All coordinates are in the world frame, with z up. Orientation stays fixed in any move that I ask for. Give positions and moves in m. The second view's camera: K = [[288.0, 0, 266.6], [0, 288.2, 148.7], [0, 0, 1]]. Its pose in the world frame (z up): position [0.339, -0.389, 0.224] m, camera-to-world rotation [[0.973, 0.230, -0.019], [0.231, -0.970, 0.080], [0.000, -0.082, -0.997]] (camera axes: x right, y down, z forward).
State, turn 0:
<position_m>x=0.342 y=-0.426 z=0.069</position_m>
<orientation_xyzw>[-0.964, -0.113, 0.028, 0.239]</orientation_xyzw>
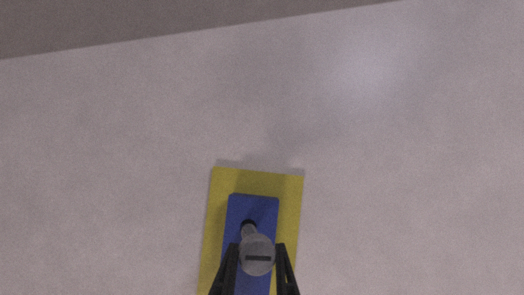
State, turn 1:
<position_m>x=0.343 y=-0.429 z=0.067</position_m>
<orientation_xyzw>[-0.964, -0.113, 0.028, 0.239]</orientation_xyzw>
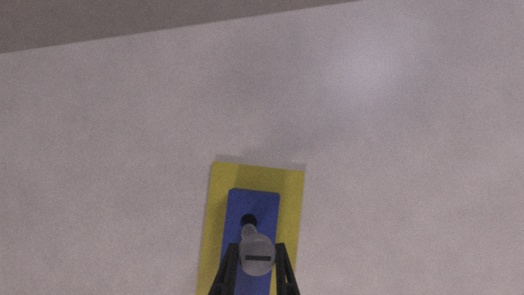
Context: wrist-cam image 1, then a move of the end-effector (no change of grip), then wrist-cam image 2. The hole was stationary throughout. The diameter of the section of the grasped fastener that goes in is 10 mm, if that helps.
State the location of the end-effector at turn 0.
x=0.342 y=-0.426 z=0.069
